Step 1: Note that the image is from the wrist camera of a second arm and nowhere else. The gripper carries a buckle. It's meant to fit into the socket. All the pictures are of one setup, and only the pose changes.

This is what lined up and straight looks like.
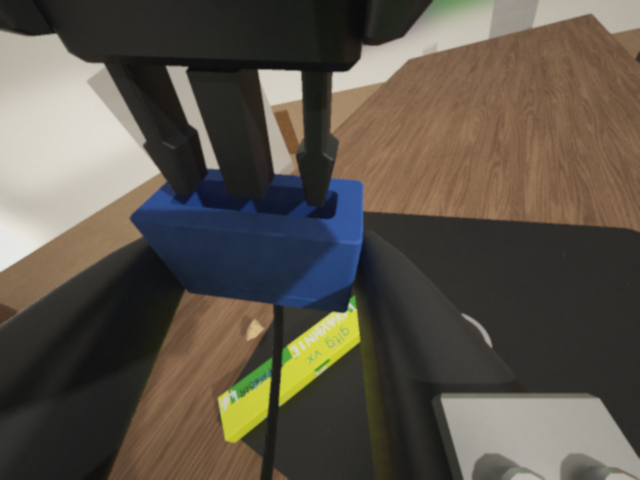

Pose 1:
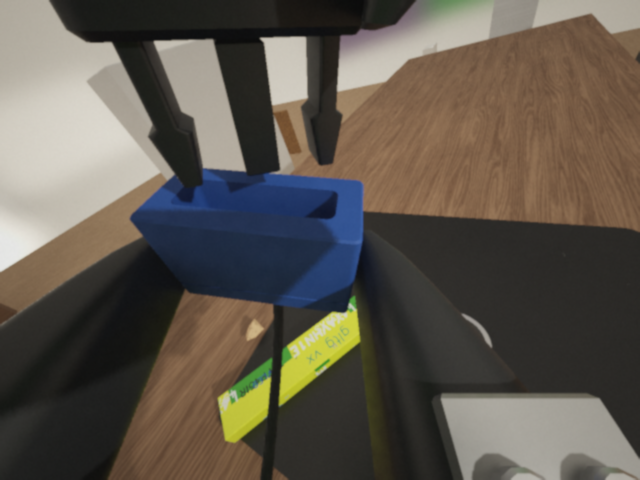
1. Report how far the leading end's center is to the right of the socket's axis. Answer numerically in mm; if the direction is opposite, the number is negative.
2.3

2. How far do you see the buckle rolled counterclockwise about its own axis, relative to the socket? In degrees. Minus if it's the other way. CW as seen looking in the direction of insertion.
27

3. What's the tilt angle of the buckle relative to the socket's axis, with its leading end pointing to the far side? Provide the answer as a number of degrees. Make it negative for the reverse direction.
0
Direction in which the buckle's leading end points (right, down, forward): [-0.01, 0.68, 0.73]
